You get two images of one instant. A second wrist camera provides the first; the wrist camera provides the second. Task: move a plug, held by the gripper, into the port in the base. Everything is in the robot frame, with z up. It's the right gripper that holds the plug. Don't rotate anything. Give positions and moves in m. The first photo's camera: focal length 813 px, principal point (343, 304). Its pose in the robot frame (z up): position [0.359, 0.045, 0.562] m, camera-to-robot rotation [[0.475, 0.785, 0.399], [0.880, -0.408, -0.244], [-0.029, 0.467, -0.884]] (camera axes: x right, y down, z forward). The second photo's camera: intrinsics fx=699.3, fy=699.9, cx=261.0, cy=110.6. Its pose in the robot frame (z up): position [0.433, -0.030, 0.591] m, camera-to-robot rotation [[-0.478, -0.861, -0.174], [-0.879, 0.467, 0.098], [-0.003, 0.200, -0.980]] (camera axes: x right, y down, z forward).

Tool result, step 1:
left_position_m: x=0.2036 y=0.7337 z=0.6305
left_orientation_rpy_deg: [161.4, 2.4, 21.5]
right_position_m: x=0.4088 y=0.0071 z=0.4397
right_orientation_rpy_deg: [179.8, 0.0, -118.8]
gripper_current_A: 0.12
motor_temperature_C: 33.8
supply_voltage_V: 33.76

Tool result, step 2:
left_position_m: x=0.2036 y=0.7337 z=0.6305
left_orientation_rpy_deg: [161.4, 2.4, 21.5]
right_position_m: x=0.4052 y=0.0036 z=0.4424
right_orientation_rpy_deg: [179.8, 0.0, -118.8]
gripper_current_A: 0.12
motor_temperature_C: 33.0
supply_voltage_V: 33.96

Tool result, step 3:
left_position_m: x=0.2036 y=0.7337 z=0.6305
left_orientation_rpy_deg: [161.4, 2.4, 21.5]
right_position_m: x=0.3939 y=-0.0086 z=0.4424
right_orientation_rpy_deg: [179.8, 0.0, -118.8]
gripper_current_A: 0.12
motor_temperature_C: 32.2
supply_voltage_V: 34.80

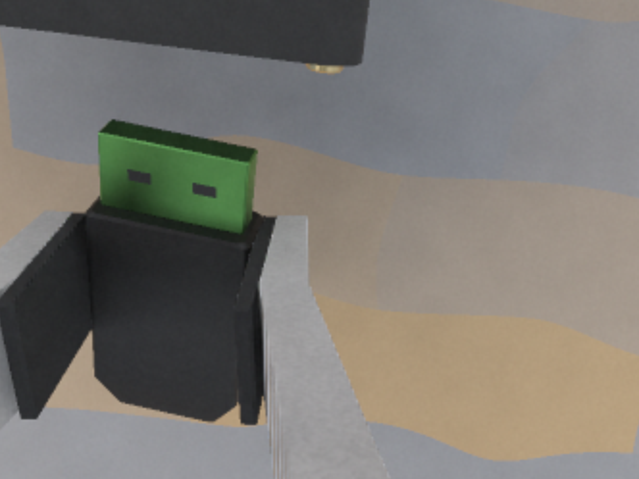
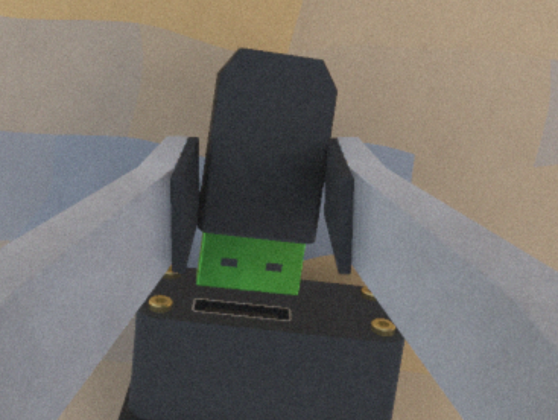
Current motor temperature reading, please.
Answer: 32.2 C
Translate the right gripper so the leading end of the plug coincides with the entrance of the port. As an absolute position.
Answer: x=0.3841 y=-0.0016 z=0.4298
